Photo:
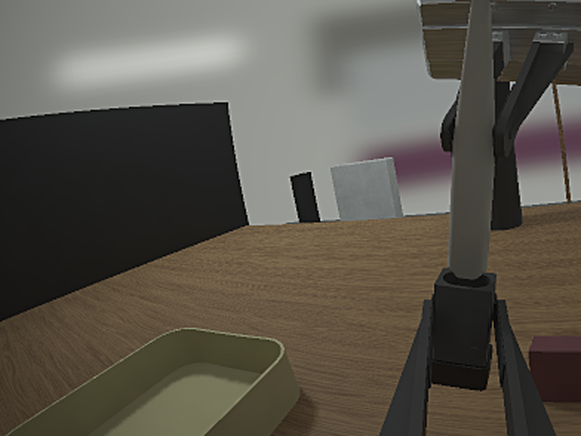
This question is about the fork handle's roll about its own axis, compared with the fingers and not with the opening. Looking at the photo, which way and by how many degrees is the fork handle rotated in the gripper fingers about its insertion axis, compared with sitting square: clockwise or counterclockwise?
counterclockwise, 8°
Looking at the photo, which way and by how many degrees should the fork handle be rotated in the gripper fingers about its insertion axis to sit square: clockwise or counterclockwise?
clockwise, 8°
